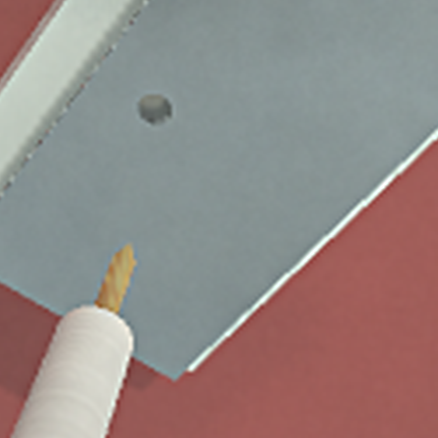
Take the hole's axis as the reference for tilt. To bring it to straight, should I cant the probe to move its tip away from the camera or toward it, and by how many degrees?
Tip toward the camera, 6.4°
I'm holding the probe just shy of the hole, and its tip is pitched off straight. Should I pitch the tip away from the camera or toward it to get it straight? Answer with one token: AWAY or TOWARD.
TOWARD
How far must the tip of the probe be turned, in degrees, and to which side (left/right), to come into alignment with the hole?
4.1 degrees, left
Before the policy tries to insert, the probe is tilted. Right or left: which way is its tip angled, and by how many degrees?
Right, 4.1 degrees
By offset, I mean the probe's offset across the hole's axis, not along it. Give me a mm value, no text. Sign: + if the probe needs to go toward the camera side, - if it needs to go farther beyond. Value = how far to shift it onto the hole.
-2
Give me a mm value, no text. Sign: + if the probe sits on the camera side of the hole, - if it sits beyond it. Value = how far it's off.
2
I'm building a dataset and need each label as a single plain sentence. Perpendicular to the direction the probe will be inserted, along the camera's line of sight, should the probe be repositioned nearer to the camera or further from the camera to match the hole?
It should be repositioned further from the camera.
